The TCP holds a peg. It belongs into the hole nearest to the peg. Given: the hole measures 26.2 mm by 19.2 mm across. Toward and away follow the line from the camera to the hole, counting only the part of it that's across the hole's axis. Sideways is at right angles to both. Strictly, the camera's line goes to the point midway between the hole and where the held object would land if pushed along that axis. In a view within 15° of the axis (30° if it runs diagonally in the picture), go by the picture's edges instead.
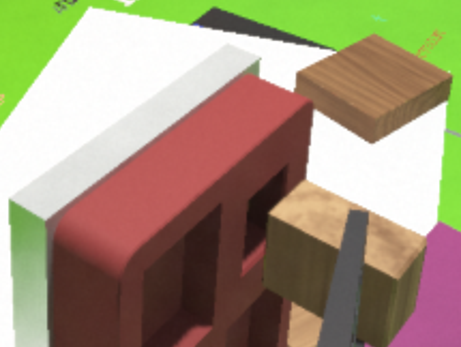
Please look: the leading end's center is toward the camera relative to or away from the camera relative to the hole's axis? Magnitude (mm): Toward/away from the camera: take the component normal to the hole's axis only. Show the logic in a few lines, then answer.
Leading end at [281, 230], hole at [265, 219]
Gap along the axis ≈ 5.4 mm
Pushed straight in, it lands at [265, 222]
Its miss has a component of 1.1 px away from the camera
Scale that way ≈ 1.31 px/mm
Offset = 1.1 / 1.31 = 0.8 mm
So: Away, 0.8 mm

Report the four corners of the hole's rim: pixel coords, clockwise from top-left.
[249, 201], [286, 166], [279, 237], [243, 273]

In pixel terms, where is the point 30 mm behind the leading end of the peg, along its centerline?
[376, 280]

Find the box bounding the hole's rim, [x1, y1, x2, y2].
[243, 166, 286, 273]

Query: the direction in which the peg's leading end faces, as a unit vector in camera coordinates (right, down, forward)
[-0.79, -0.29, 0.53]

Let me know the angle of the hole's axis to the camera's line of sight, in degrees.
68 degrees

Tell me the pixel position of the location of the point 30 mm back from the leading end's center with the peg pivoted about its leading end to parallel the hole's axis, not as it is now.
[376, 280]

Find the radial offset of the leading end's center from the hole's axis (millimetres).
1.0 mm
